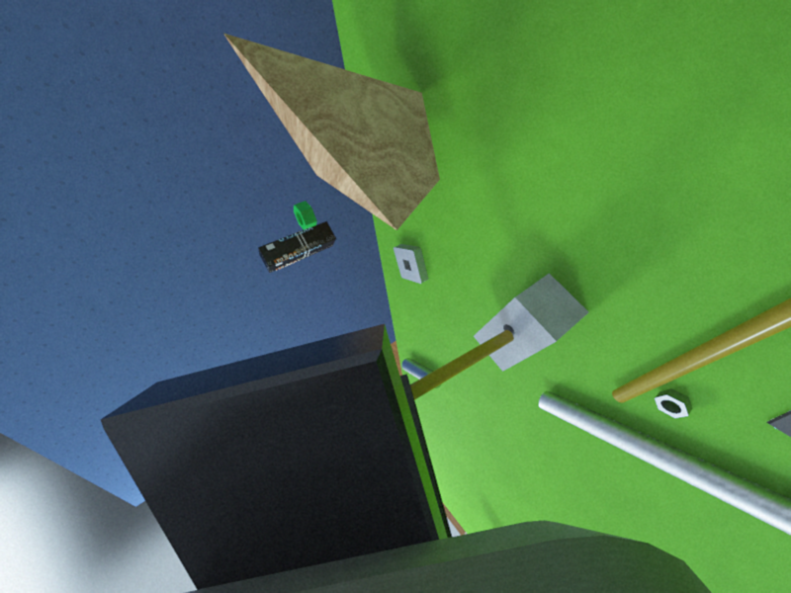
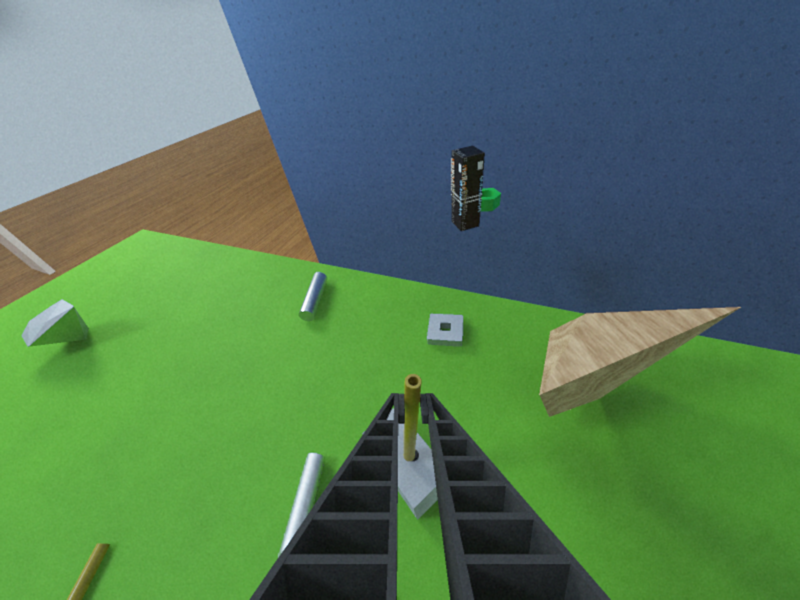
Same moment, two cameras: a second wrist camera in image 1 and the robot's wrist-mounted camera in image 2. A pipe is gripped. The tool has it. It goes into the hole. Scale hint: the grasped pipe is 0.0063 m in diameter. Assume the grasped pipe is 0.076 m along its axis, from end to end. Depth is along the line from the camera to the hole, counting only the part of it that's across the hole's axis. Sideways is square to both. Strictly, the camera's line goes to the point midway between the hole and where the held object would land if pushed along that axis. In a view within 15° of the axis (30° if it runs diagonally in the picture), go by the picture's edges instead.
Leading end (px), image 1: (508, 335)
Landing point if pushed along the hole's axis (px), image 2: (409, 456)
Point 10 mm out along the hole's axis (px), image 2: (411, 448)
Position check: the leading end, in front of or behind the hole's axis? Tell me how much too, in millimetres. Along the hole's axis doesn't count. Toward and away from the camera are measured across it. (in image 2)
0 mm
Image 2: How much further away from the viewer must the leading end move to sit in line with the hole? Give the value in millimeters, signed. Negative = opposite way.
0
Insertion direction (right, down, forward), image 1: [0.80, -0.45, 0.41]
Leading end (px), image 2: (409, 455)
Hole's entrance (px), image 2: (413, 455)
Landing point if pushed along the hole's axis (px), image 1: (510, 333)
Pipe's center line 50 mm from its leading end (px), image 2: (411, 413)
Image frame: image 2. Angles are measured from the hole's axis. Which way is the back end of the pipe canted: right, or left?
It's canted right.
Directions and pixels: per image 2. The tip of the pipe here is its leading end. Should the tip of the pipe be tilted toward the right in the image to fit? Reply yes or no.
yes
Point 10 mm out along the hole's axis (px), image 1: (495, 340)
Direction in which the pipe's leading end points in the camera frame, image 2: [0.00, 0.72, 0.69]
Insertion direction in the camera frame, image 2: [0.12, 0.71, 0.69]
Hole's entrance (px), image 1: (508, 330)
